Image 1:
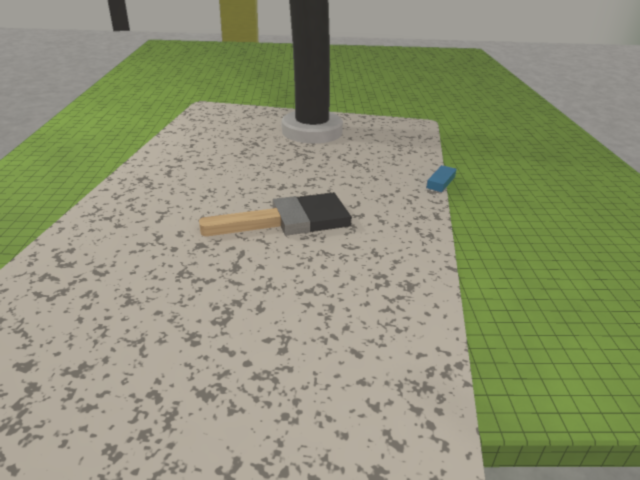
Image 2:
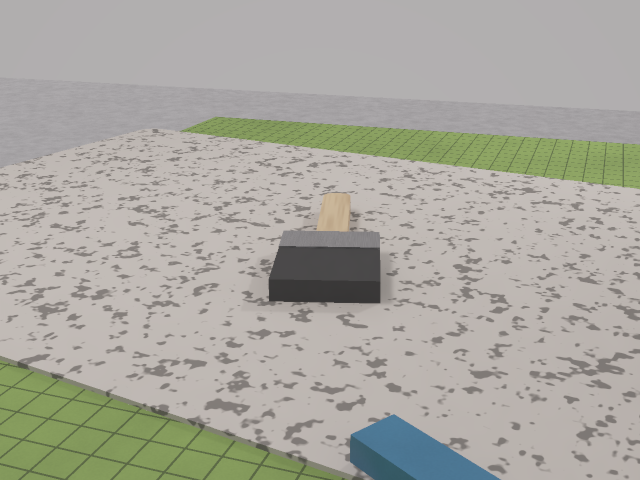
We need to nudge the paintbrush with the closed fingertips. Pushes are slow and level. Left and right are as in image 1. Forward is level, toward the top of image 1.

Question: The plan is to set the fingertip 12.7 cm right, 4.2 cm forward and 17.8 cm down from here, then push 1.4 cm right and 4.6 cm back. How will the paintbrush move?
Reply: It slides along with almost no turn.
